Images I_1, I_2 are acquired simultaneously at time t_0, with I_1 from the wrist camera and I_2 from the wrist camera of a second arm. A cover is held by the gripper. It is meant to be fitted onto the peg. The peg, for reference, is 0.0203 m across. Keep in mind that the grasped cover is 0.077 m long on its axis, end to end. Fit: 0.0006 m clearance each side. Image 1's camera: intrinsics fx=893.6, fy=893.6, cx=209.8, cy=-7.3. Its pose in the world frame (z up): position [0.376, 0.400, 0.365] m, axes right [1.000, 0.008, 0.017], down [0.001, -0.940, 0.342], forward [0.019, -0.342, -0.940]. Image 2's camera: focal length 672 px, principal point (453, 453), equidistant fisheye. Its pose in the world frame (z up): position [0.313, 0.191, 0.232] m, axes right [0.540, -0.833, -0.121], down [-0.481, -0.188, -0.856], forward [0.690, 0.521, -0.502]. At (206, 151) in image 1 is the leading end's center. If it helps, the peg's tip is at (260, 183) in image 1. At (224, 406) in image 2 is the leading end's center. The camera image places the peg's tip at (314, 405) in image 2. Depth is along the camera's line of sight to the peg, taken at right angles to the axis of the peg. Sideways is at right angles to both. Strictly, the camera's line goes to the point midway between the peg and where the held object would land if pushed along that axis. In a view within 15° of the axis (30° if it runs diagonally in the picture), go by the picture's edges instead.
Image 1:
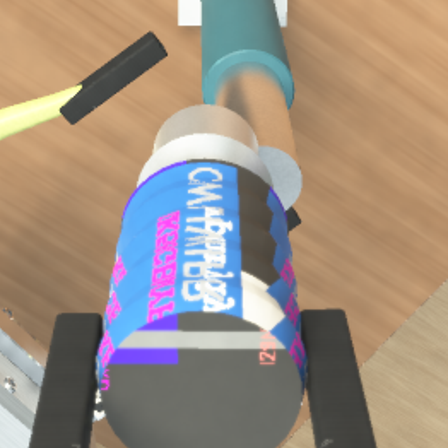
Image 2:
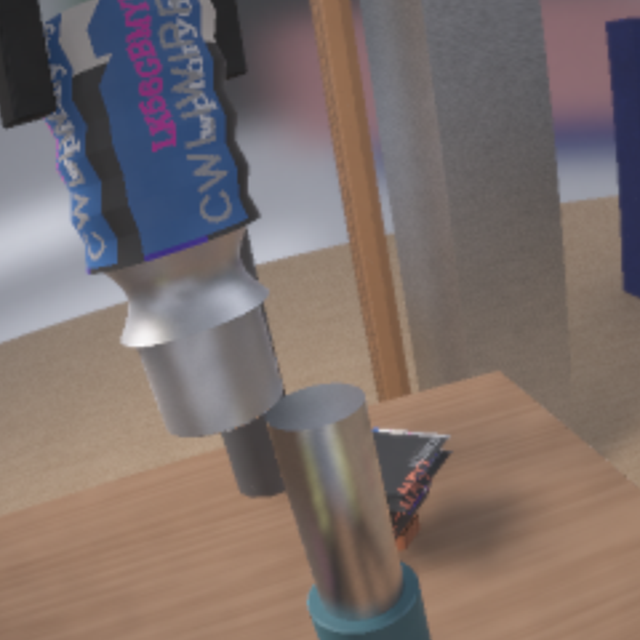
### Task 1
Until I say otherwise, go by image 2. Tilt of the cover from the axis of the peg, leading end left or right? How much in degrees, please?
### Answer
Right, 2.1°
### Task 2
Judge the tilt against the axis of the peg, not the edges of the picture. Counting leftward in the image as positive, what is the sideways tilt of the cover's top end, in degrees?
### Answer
2.1°
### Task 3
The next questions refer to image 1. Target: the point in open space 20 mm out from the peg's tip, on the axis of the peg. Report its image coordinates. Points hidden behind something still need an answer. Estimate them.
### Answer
(266, 232)
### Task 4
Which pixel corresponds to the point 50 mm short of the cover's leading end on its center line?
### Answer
(203, 285)
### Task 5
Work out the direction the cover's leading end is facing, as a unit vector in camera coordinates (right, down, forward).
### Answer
[0.00, -0.31, 0.95]
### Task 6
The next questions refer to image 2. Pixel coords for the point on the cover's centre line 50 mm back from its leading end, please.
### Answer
(149, 153)
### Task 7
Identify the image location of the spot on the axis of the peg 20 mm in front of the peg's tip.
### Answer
(293, 309)
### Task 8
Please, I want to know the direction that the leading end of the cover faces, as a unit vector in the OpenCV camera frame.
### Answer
[0.16, 0.85, 0.50]
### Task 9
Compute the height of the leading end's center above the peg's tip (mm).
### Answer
4.4 mm
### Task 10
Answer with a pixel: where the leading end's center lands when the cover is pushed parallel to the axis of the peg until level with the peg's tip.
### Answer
(230, 426)
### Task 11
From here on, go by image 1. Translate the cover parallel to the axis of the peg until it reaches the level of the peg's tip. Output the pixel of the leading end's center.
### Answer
(205, 142)
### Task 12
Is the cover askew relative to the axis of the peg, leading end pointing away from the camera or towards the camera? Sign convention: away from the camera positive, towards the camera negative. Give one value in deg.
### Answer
2.0
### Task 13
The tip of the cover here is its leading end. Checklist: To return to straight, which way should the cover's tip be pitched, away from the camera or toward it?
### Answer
The tip should be pitched 2.0° toward the camera.
